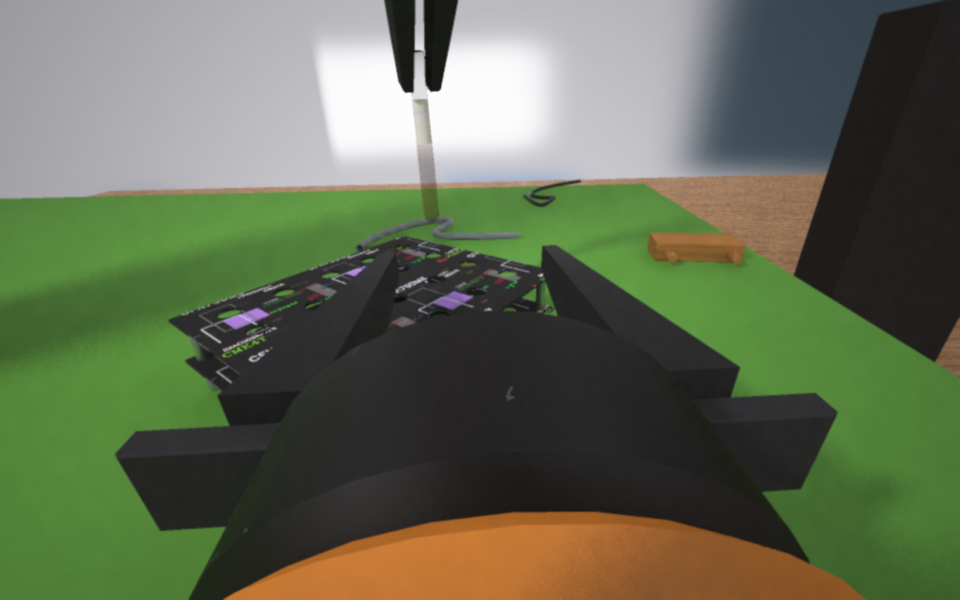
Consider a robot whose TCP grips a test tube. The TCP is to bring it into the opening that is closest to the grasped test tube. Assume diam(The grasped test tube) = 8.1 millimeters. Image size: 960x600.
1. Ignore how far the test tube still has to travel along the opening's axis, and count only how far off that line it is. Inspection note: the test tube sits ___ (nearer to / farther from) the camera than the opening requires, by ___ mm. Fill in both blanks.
Farther from, 5.0 mm
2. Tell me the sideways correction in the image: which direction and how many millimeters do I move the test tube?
Left, 0.9 mm
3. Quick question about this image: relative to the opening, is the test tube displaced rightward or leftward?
It's displaced rightward.
